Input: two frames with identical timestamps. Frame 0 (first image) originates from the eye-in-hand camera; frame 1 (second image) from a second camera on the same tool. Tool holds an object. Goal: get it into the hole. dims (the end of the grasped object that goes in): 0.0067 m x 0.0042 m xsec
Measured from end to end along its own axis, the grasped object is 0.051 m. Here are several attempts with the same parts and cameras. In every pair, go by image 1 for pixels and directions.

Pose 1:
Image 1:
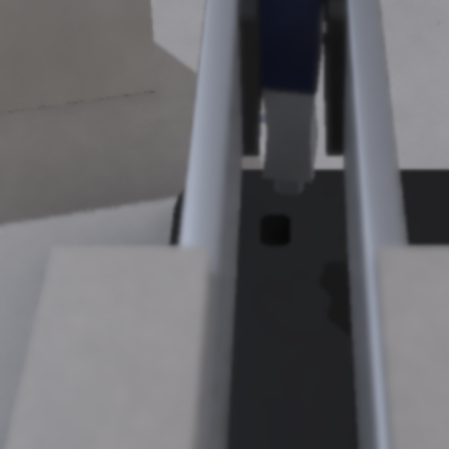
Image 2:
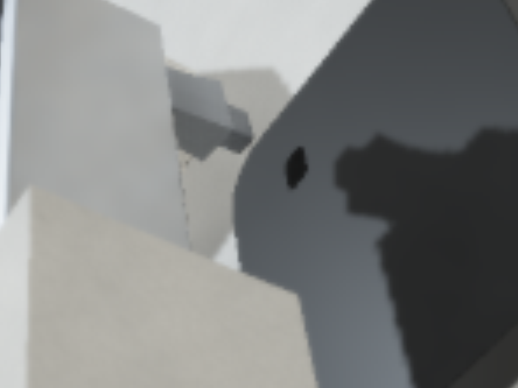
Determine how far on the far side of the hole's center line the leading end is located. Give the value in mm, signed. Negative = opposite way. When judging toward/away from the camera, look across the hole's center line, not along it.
-1.6

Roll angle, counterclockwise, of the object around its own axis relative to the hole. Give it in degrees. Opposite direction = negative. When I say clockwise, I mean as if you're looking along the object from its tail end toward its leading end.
-6

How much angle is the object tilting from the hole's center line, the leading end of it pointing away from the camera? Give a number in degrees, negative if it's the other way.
10
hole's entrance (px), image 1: (275,230)
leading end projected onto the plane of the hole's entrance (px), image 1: (290,236)
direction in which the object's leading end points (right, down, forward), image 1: [-0.01, 0.72, 0.70]
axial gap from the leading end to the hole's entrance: 12.2 mm

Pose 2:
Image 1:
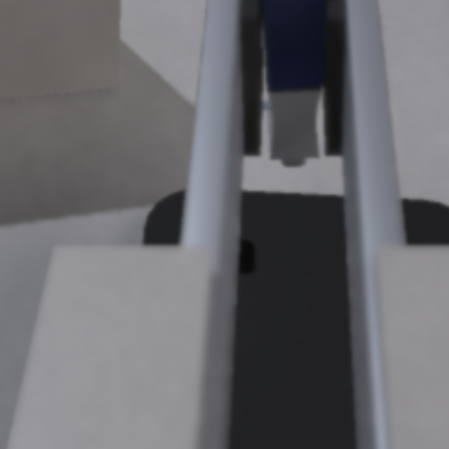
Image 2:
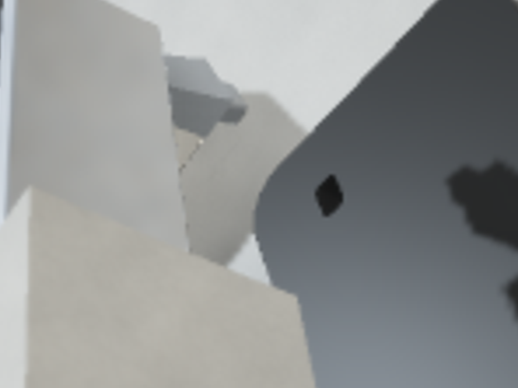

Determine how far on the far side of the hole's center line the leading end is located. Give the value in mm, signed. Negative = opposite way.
1.0

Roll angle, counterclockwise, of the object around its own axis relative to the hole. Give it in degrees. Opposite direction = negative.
1

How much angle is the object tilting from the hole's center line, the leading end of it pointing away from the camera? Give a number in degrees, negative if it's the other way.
15
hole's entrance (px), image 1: (241,256)
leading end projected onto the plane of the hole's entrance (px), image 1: (273,257)
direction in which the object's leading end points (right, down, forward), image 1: [0.00, 0.58, 0.82]
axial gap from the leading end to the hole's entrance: 27.3 mm

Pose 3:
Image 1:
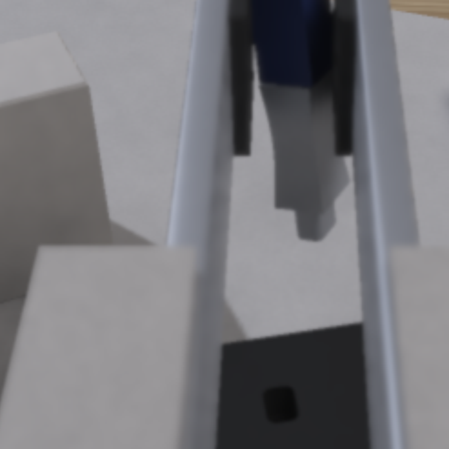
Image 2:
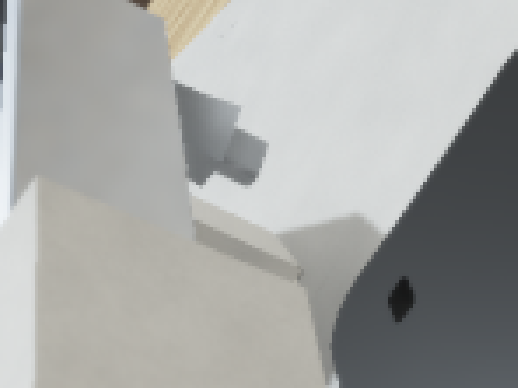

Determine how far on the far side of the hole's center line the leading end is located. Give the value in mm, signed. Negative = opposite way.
4.8

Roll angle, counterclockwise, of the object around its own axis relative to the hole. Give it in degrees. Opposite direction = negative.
-34

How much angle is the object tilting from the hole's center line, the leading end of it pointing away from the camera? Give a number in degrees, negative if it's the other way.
-8
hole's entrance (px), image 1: (280,404)
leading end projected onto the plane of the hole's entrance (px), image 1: (324,379)
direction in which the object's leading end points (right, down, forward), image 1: [0.11, 0.93, 0.34]
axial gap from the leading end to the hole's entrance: 29.3 mm

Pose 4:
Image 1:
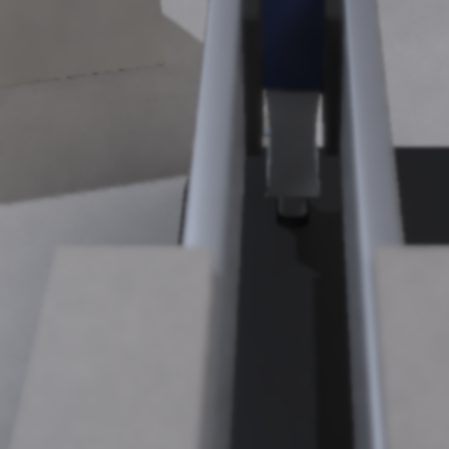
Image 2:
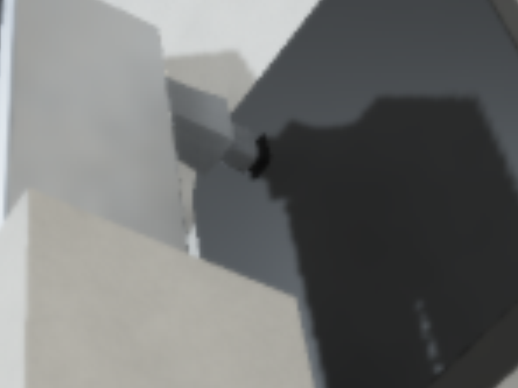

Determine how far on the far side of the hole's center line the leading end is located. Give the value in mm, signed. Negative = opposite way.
0.0

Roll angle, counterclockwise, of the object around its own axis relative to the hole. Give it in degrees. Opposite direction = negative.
0

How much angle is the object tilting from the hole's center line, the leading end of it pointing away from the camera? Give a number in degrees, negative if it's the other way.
0
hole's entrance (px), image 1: (292,210)
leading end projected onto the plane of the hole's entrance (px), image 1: (292,210)
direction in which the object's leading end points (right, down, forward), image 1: [0.00, 0.82, 0.57]
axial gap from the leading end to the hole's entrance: 1.8 mm
